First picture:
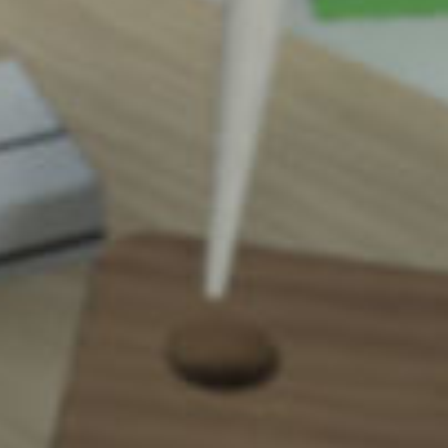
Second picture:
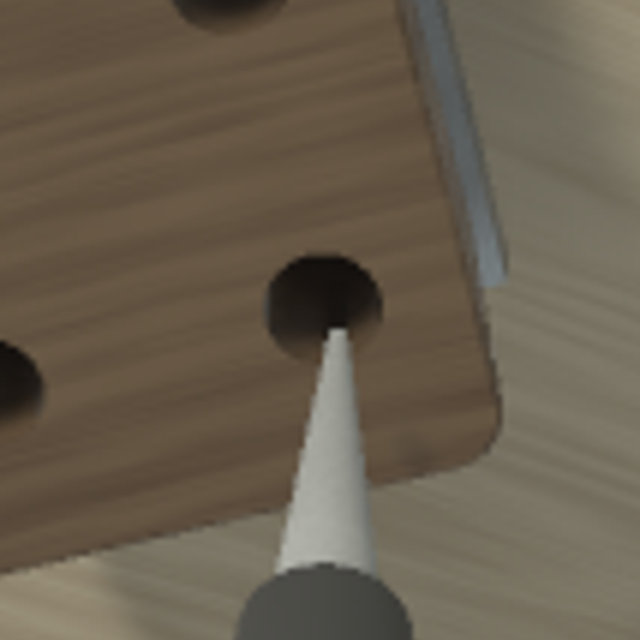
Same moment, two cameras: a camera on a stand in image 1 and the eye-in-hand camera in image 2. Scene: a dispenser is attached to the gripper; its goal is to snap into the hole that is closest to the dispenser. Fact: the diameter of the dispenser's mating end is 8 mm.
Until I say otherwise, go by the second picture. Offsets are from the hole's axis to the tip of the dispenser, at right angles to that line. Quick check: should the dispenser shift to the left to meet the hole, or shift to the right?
It should shift to the left.

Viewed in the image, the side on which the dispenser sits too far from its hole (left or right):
Right

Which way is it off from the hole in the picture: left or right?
Right

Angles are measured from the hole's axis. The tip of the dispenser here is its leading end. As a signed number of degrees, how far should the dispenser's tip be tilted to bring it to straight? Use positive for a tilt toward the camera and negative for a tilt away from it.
-2°

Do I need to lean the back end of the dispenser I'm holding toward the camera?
Yes.

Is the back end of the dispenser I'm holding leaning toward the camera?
No.
